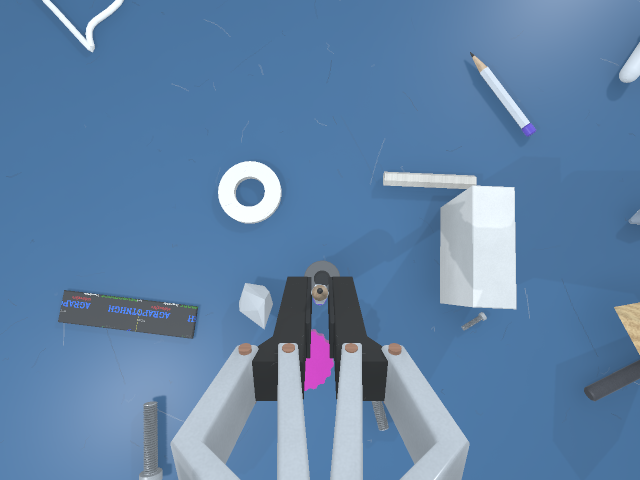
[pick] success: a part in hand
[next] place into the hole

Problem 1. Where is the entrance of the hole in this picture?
x=322, y=278

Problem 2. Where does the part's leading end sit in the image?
x=319, y=298

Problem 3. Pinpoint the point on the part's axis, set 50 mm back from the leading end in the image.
x=319, y=294

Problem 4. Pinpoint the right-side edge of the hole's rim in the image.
x=330, y=278

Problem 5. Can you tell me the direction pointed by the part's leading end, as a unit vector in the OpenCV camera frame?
[0.00, 0.19, 0.98]

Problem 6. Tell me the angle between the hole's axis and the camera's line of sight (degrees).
1°

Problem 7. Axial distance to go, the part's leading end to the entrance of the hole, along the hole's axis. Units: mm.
Unclear from nearly end-on: probably 4 to 30 mm. A look from the side would help.

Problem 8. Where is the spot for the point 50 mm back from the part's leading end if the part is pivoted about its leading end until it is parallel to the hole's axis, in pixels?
x=318, y=301

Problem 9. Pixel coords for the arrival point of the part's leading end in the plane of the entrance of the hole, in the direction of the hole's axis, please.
x=320, y=298

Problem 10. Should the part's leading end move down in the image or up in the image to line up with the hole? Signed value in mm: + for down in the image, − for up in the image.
-12.3

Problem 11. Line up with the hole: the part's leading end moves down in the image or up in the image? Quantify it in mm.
Up, 12.3 mm

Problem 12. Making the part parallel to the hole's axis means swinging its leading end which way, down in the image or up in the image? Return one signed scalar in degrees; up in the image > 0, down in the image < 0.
4

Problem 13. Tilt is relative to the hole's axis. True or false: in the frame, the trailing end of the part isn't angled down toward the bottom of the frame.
True

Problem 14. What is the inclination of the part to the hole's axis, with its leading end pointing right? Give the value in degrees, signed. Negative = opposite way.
-1
